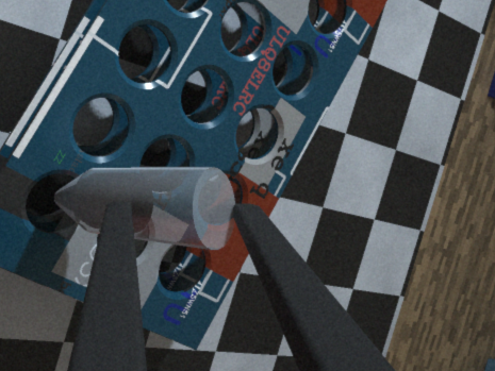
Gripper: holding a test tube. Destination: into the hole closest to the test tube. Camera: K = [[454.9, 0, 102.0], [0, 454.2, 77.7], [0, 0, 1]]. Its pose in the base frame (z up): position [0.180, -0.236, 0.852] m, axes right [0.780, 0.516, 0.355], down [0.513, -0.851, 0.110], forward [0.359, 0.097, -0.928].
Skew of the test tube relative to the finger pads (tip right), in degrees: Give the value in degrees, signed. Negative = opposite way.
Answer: -45
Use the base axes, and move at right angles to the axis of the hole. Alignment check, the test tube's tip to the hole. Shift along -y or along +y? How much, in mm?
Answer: -y, 4 mm
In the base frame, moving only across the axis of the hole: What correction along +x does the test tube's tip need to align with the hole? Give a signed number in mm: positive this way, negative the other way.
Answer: 2
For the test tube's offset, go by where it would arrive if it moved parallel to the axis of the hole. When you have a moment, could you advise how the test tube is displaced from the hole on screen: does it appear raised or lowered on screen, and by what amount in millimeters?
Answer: Raised, 4 mm
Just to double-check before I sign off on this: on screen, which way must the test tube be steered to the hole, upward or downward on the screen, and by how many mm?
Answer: Downward, 4 mm
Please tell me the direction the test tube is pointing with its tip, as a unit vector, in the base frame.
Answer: [-0.23, -0.42, -0.88]
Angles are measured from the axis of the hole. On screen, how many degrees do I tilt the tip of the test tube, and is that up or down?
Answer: 13°, up
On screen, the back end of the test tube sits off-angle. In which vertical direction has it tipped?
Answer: Up
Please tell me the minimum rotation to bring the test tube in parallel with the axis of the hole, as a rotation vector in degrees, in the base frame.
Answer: [25, -14, 0]
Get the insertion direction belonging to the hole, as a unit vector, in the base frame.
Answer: [0.00, 0.00, -1.00]
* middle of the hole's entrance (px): (57, 204)
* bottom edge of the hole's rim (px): (57, 234)
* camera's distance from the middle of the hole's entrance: 17.9 cm
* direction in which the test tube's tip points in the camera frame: [-0.71, 0.14, 0.69]
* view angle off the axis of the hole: 27°
